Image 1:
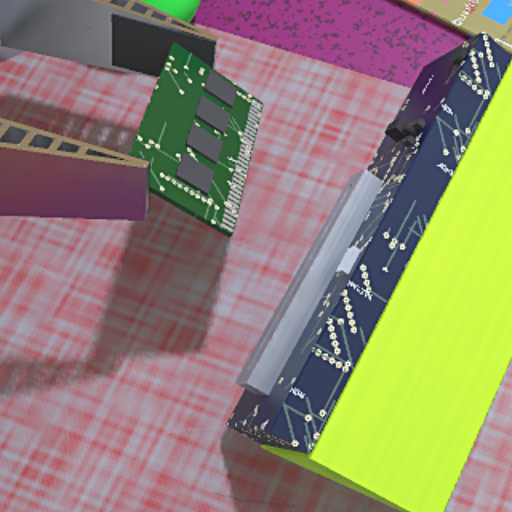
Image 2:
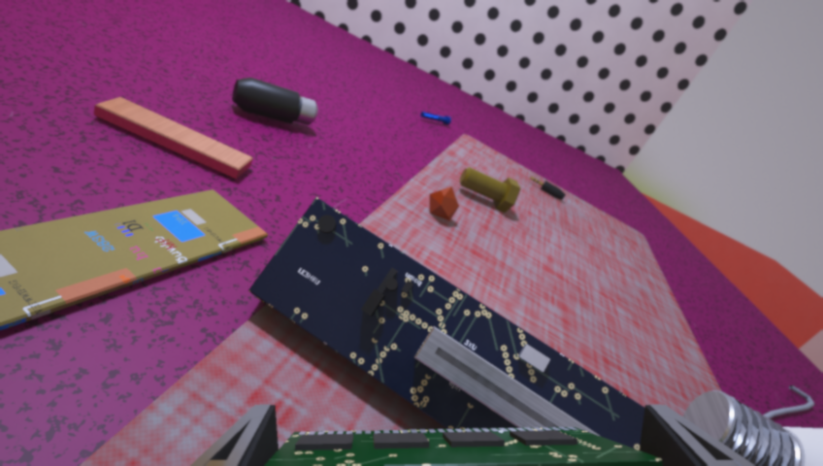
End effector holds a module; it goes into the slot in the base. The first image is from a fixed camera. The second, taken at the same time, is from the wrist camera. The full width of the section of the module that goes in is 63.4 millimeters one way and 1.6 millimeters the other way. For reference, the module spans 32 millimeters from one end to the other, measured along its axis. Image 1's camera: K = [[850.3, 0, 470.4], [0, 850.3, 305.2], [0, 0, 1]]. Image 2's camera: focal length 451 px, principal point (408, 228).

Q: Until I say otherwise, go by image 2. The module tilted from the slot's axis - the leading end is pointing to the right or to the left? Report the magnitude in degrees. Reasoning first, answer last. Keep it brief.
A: Leading end at (438, 433)
20 mm back along its center line: (455, 452)
If it were straight, that would be at (444, 455)
The difference has a component of 11.2 px to the right
At about 5.53 px/mm, that's 11.2 / 5.53 = 2.0 mm
Its back end leans asin(2.0 / 20) = 6° that way, so its leading end points to the left
So: left, 6°
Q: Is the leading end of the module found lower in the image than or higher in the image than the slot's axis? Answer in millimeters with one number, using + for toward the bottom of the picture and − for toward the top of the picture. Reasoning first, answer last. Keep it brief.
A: Leading end at (438, 433), slot at (533, 414)
Gap along the axis ≈ 25.9 mm
Pushed straight in, it lands at (433, 413)
Its miss has a component of 0.4 px toward the top of the picture
Scale that way ≈ 3.83 px/mm
Offset = 0.4 / 3.83 = 0.1 mm
So: -0.1
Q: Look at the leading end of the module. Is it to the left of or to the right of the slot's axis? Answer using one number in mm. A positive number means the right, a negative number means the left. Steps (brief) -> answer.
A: Leading end at (438, 433), slot at (533, 414)
Gap along the axis ≈ 25.9 mm
Pushed straight in, it lands at (433, 413)
Its miss has a component of 100.1 px to the left
Scale that way ≈ 3.58 px/mm
Offset = 100.1 / 3.58 = 28.0 mm
So: -28.0
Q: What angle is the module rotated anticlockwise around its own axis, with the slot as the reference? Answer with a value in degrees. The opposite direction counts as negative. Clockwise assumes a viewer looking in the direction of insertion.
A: 33
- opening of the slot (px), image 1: (302, 272)
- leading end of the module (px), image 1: (248, 165)
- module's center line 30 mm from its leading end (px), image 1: (157, 107)
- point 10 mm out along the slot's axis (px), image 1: (273, 253)
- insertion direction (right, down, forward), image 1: [0.73, 0.52, 0.44]
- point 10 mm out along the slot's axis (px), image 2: (543, 420)
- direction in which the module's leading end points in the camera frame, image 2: [-0.09, 0.26, 0.96]
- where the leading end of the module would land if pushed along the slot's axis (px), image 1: (318, 214)
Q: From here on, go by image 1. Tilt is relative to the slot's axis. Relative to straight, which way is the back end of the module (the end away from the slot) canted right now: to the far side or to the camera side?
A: Camera side
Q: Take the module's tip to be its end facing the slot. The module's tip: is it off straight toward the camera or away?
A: Away, by 6°.
